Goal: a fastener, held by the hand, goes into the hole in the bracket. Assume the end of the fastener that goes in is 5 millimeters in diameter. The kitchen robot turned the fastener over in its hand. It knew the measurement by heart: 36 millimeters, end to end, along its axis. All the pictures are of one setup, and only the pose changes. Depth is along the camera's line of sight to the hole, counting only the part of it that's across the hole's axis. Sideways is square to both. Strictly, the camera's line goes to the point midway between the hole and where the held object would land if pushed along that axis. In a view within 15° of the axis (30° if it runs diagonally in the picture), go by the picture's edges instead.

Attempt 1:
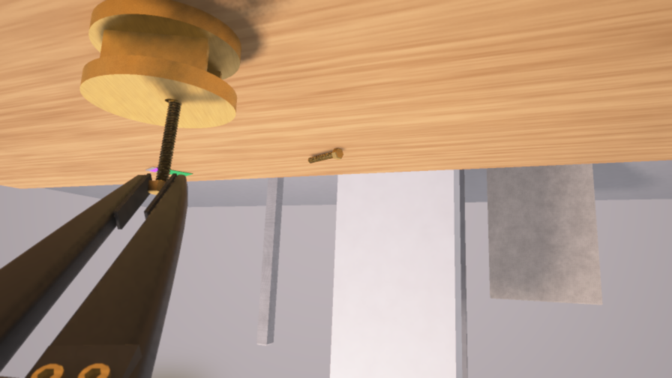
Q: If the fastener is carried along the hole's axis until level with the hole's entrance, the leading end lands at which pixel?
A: (175, 101)

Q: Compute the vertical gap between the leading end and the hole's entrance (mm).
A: 0

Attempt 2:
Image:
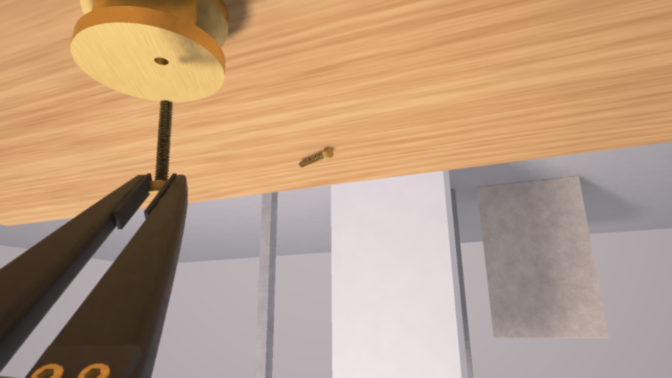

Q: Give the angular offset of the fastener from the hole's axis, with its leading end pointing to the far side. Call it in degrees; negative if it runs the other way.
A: -6

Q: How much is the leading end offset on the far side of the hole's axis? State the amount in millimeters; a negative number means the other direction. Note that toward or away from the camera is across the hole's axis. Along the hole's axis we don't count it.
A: 0

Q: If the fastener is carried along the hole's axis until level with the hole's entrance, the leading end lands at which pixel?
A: (171, 63)

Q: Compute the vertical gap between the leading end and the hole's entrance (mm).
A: 17

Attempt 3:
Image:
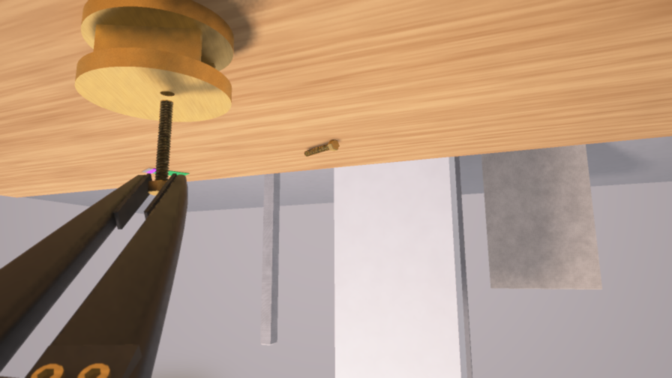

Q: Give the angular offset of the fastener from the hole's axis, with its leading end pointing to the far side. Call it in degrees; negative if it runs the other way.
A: 0

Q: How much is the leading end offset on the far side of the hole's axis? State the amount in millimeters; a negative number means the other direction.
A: 0

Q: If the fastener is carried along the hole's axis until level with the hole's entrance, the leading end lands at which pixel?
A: (167, 93)

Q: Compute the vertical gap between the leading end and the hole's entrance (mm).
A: 3

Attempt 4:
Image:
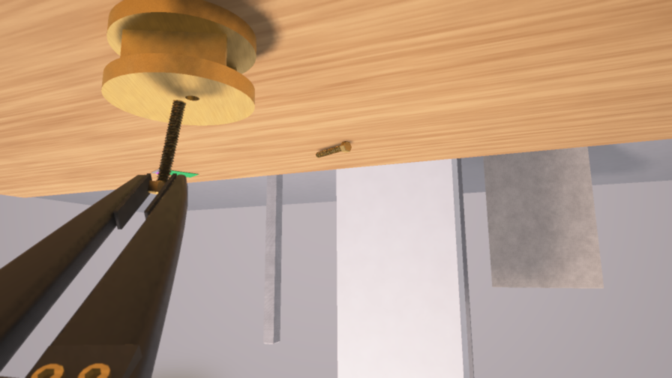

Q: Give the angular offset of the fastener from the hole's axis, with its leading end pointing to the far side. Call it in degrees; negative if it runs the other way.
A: -6

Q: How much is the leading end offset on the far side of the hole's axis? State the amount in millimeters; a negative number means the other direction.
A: -1

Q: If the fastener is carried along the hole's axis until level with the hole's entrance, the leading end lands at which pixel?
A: (180, 95)

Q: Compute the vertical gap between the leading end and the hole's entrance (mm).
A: 2

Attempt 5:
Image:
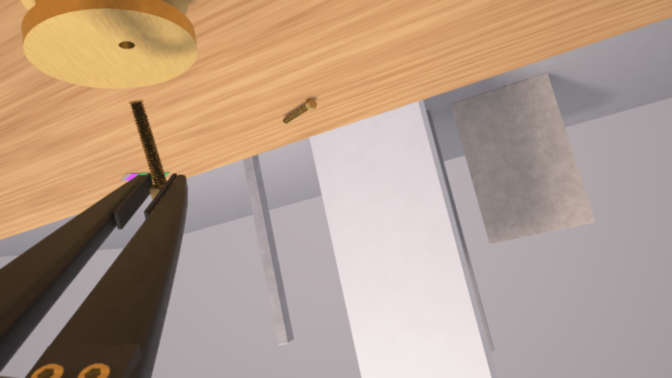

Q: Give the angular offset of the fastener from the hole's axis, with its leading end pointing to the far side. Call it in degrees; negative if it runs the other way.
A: -28

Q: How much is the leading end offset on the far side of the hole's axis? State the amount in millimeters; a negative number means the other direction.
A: 0

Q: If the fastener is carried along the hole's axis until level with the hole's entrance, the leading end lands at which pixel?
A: (127, 45)

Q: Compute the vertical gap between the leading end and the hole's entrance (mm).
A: 21

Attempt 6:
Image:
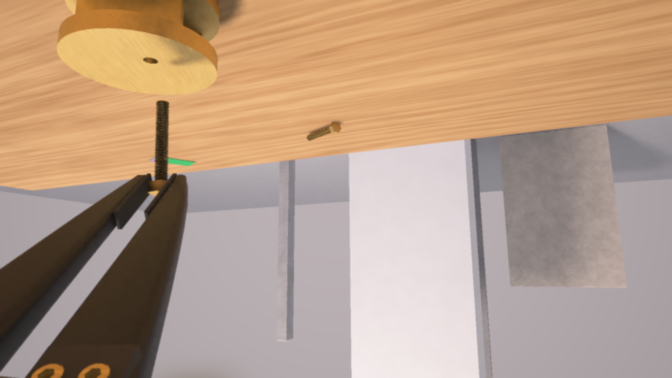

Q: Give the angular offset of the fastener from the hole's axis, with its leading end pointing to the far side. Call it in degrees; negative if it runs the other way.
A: 1

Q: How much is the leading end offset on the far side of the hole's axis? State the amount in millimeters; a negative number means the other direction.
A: 2

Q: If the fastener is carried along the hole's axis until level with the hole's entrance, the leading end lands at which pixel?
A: (165, 65)

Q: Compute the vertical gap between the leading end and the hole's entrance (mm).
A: 15

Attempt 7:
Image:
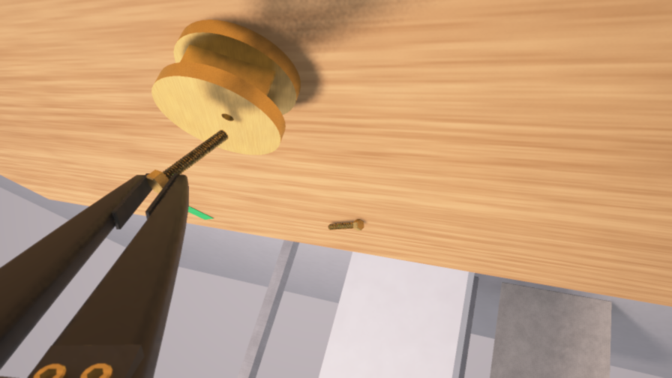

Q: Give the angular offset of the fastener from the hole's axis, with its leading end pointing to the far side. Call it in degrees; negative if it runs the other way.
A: 8

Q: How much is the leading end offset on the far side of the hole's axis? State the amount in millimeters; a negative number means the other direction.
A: 0

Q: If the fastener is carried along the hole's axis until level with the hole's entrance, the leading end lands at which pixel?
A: (231, 119)

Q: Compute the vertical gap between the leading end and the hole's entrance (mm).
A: 8

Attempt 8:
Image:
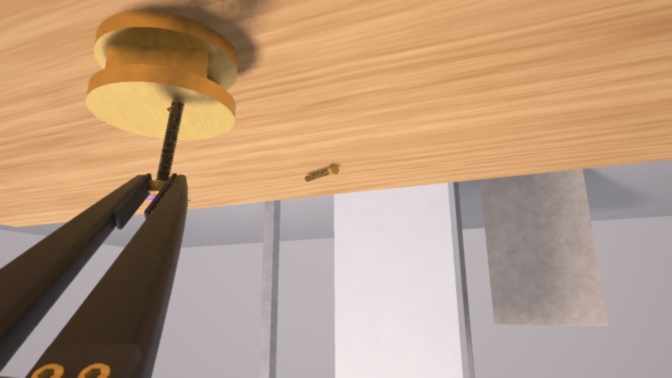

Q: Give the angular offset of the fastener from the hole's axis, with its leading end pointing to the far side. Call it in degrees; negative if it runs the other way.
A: -7

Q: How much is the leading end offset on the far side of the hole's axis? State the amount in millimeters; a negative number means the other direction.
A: -9

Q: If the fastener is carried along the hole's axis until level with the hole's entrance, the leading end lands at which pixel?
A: (178, 101)

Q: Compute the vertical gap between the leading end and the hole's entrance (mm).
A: 0
